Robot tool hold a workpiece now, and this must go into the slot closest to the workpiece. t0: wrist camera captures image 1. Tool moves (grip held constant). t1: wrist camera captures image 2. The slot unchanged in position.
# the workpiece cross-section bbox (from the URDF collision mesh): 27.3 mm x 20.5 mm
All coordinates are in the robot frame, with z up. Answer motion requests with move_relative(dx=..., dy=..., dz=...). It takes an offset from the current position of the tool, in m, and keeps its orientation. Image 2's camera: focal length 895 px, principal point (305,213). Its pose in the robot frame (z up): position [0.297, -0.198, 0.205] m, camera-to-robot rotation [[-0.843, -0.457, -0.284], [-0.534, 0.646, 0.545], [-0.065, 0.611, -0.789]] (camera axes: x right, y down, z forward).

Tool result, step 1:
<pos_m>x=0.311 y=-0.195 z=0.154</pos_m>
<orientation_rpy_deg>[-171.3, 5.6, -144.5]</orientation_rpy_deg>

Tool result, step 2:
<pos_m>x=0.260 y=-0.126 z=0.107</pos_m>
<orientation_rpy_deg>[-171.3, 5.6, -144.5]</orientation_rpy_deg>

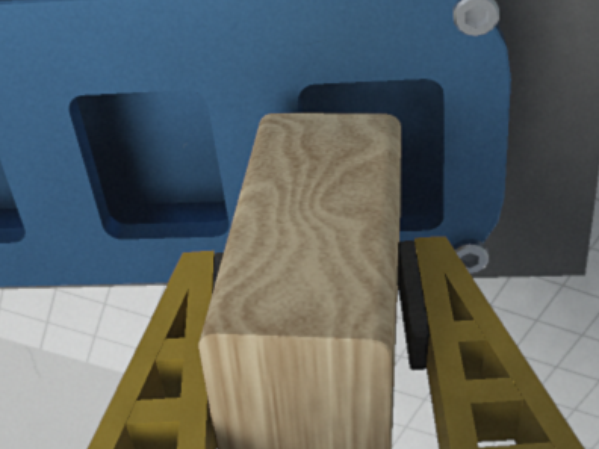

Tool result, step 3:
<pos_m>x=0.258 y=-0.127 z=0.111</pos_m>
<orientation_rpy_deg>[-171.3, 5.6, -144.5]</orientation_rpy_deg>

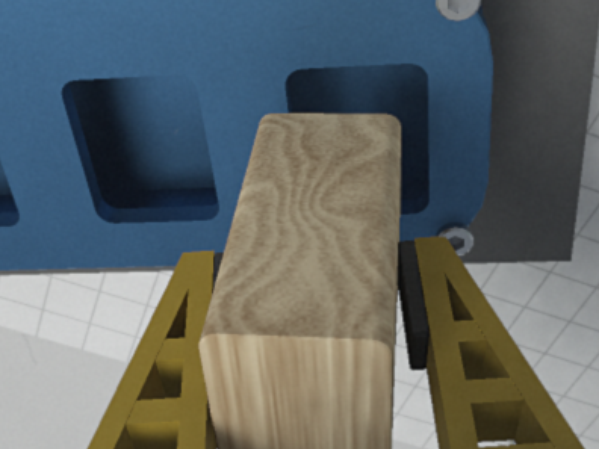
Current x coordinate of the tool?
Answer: 0.258

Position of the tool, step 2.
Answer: x=0.260 y=-0.126 z=0.107

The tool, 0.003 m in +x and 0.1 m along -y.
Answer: move_relative(dx=0.003, dy=-0.100, dz=0.000)

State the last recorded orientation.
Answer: [-171.3, 5.6, -144.5]
